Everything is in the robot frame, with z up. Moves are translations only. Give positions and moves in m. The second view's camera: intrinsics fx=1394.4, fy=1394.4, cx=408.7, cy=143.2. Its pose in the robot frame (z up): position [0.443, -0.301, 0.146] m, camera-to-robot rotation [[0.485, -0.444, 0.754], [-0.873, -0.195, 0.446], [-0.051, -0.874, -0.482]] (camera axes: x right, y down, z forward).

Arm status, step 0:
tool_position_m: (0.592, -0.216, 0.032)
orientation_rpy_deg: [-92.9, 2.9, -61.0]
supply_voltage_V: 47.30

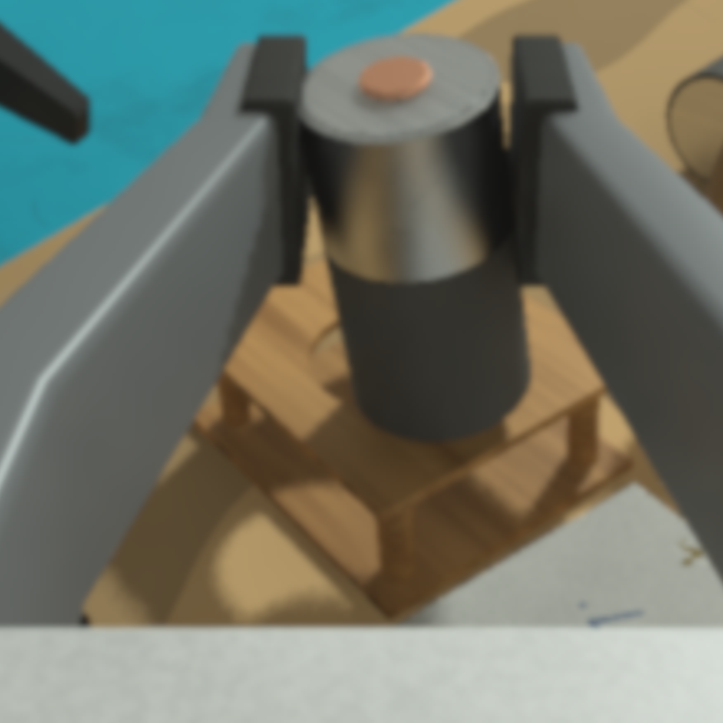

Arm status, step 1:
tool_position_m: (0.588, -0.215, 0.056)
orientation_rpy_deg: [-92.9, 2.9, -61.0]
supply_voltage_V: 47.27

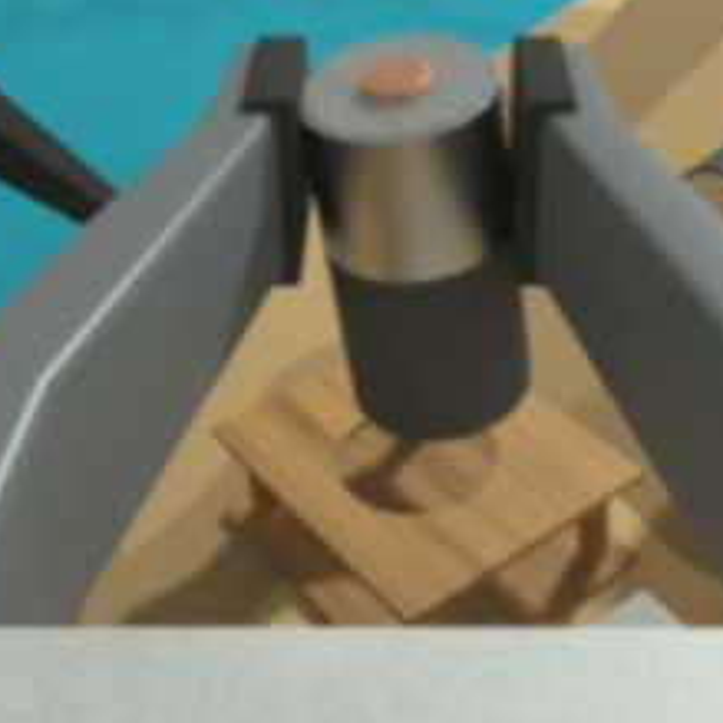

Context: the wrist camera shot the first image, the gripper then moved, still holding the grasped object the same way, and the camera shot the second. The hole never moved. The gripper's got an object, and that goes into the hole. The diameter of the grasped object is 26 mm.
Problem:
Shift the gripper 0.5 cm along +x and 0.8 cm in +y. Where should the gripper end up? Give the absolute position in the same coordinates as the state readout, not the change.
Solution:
(0.593, -0.207, 0.056)
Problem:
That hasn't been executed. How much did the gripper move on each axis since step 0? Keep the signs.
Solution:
(-0.004, 0.001, 0.024)
